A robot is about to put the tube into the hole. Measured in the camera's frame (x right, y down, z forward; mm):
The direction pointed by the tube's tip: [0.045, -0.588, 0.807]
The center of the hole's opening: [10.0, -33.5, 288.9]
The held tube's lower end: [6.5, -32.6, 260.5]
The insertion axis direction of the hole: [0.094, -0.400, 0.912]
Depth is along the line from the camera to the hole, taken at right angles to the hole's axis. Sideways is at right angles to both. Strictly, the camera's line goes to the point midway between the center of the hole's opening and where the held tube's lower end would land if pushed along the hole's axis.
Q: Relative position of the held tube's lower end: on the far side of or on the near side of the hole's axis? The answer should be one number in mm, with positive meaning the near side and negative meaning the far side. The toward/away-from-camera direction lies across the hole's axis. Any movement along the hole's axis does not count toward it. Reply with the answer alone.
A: 10

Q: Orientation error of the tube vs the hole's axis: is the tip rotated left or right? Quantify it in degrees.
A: 5° left

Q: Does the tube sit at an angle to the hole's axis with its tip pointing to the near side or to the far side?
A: Near side

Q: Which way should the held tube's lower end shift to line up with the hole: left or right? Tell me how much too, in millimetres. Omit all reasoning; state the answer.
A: 3 mm right
